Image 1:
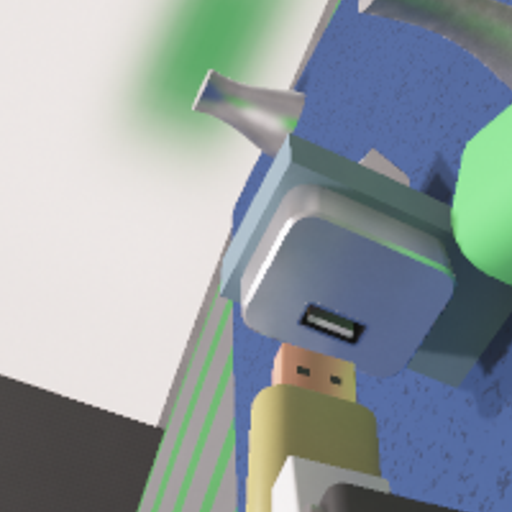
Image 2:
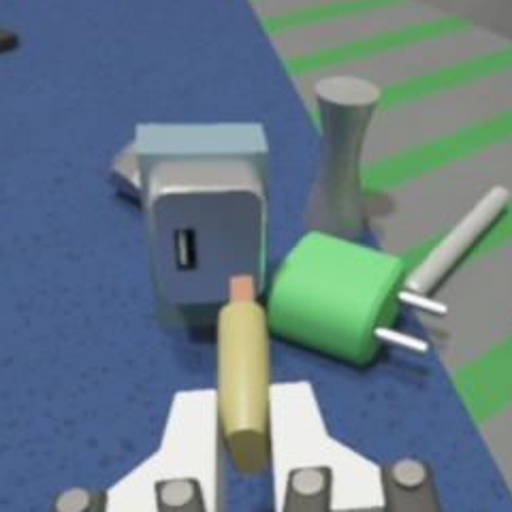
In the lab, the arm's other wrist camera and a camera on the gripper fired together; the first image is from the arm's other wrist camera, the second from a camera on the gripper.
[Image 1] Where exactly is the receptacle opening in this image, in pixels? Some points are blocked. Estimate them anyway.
(332, 324)

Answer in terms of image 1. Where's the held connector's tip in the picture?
(314, 362)

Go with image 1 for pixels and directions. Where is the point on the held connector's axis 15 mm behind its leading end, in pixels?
(314, 428)

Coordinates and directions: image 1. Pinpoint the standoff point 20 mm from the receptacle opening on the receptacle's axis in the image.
(339, 385)

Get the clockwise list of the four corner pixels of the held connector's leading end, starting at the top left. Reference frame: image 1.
(282, 341), (355, 362), (344, 383), (273, 362)

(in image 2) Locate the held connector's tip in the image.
(244, 298)

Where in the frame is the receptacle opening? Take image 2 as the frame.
(186, 250)

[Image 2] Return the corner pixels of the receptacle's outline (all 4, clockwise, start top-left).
(174, 230), (194, 229), (197, 269), (178, 270)

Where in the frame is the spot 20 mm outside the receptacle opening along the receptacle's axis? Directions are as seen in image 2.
(190, 299)

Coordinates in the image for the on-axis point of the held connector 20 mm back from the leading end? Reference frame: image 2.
(245, 363)

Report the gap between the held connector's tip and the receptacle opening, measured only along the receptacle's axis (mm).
34.7

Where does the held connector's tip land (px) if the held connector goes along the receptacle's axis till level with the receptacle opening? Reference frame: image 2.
(229, 209)

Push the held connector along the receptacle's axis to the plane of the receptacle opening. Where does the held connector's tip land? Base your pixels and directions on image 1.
(305, 256)

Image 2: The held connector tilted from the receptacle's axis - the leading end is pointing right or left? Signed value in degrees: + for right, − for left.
5

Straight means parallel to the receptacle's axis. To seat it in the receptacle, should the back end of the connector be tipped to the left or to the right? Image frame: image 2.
right

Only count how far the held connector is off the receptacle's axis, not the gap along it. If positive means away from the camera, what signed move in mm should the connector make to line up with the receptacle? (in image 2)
+10.8 mm

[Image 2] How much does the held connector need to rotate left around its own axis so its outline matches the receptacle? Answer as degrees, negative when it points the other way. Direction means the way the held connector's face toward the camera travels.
-6

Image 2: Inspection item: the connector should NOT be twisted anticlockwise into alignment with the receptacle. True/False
True
